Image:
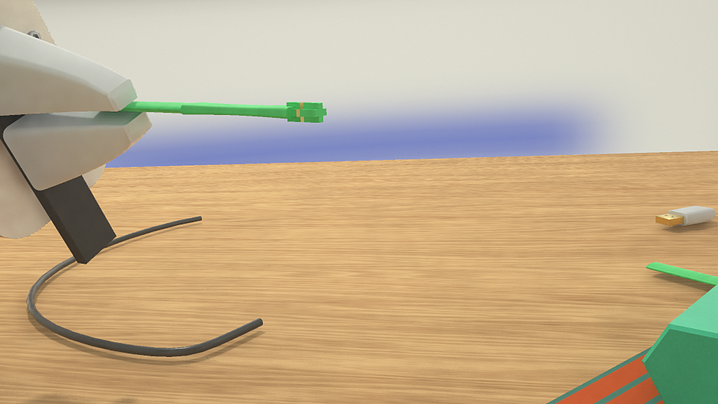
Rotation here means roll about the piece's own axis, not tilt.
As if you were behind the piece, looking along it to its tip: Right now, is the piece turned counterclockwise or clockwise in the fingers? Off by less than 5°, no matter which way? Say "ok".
Counterclockwise

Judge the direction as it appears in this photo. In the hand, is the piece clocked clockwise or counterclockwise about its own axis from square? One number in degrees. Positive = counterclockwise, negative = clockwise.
-24.9
